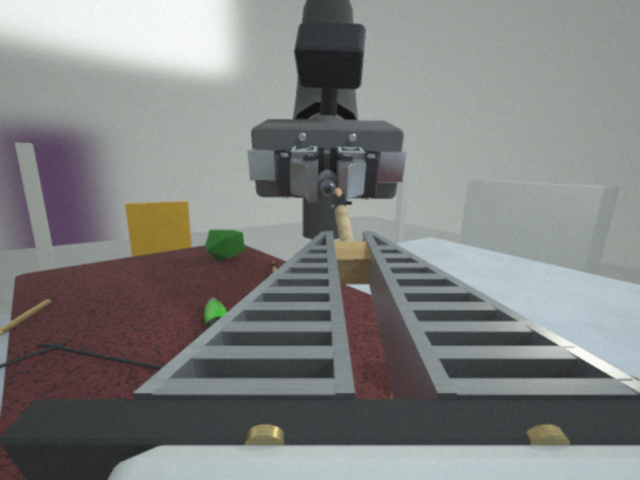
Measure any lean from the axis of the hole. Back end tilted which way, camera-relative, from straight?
Away from the camera.
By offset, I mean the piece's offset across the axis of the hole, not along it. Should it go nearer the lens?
No
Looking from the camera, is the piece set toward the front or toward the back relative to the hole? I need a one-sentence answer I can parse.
It is set toward the front.
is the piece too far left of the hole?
no
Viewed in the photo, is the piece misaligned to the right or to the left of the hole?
Right
